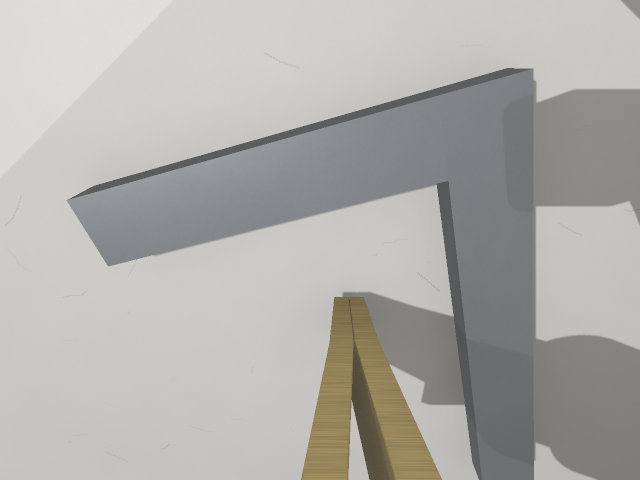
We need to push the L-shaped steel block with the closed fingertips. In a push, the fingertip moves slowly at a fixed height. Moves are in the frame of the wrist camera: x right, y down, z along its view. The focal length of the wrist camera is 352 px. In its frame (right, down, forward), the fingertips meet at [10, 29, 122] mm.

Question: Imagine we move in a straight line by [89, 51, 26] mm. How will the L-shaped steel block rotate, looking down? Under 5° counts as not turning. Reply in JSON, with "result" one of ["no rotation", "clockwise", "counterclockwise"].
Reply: {"result": "counterclockwise"}

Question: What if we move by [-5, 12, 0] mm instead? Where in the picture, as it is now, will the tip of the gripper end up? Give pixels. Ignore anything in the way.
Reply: [332, 359]

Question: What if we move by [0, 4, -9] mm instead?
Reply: [349, 344]
